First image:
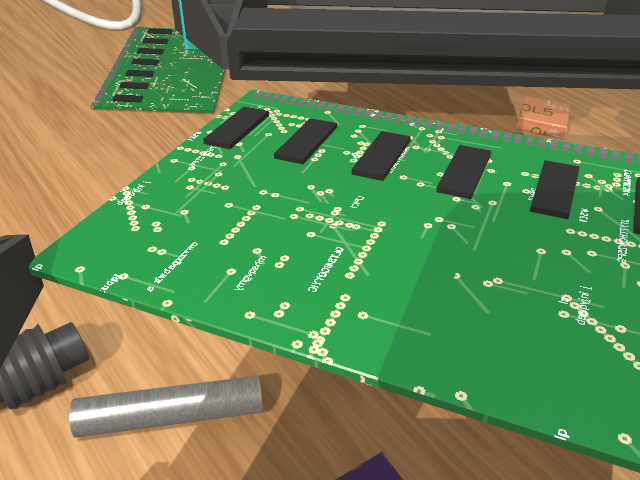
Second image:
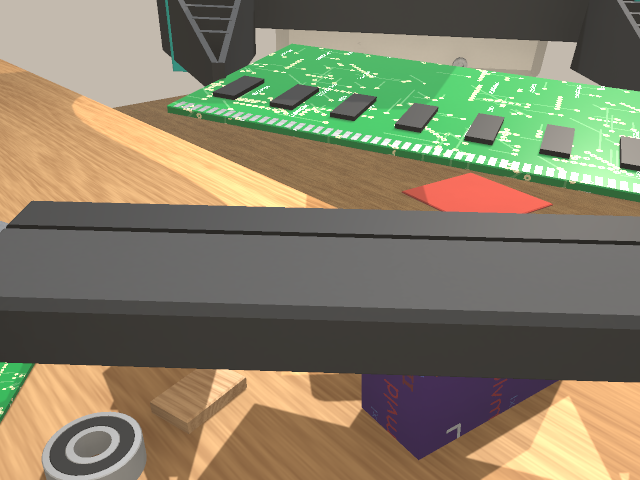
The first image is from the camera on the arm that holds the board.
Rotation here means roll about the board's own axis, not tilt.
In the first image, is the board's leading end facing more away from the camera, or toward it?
Away

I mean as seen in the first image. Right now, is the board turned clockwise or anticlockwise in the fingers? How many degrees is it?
0 deg

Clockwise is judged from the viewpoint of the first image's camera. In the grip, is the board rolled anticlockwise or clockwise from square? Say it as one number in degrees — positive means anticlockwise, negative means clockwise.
0

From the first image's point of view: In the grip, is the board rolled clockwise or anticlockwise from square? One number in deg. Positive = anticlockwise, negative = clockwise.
0
